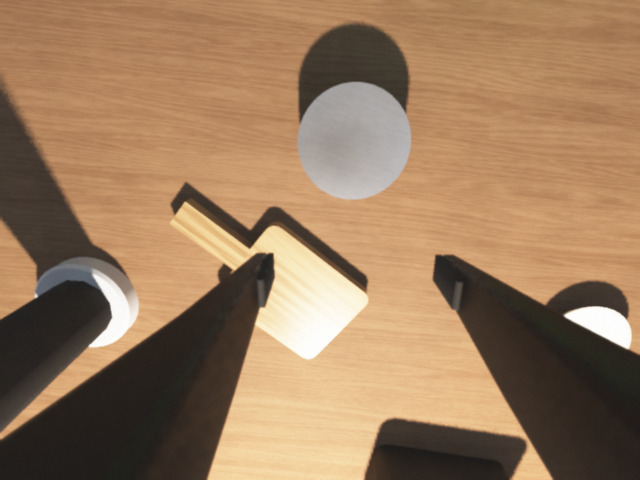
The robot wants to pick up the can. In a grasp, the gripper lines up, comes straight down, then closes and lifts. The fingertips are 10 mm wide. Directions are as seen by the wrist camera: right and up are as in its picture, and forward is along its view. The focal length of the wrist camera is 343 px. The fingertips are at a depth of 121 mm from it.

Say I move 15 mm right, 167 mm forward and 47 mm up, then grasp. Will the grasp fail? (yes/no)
yes
